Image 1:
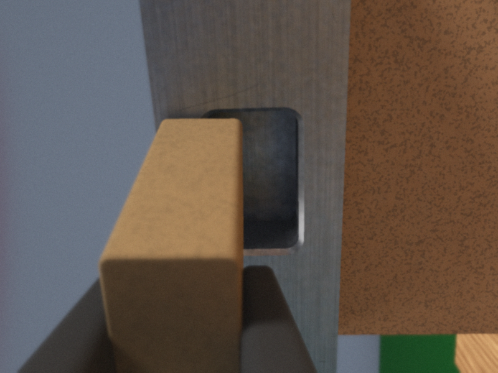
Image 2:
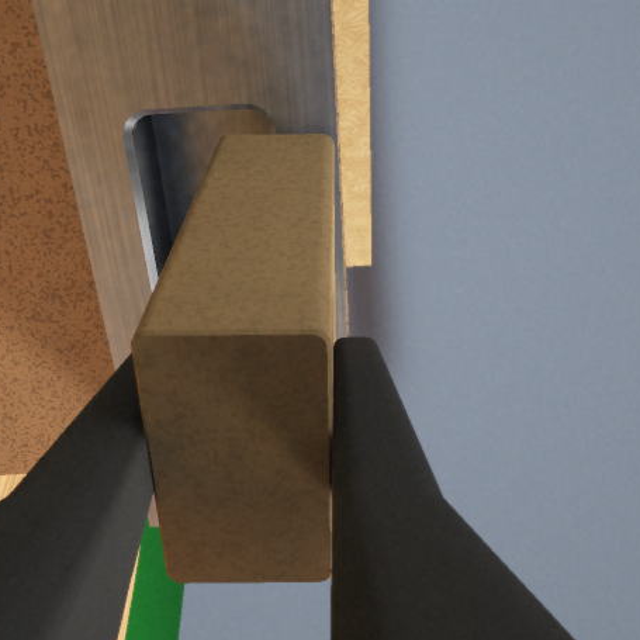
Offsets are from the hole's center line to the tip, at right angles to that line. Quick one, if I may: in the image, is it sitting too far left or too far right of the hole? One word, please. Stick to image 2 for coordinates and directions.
right
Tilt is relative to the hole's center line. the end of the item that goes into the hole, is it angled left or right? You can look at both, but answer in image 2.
right
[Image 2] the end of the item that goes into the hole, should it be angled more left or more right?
left
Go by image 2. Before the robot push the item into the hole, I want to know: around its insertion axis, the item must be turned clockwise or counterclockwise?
Counterclockwise
